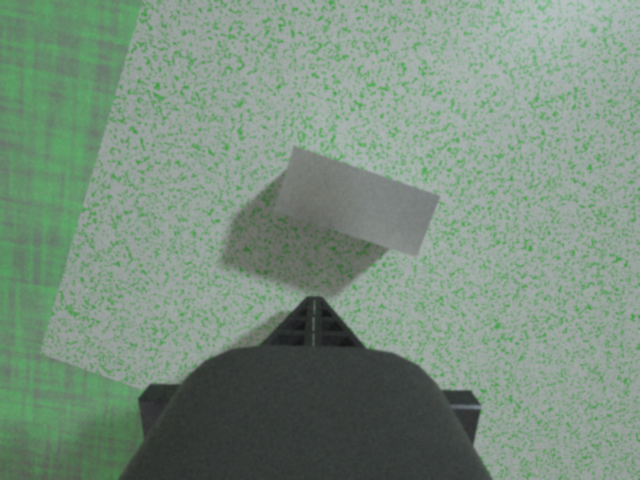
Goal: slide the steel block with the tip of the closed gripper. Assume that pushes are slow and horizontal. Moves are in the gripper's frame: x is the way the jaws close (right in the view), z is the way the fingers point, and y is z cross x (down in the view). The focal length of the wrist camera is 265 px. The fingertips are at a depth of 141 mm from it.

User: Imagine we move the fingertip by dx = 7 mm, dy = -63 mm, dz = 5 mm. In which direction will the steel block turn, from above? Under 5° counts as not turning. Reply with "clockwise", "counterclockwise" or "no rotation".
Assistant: clockwise

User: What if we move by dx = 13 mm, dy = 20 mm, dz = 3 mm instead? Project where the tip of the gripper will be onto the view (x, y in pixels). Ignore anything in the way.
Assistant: [336, 336]
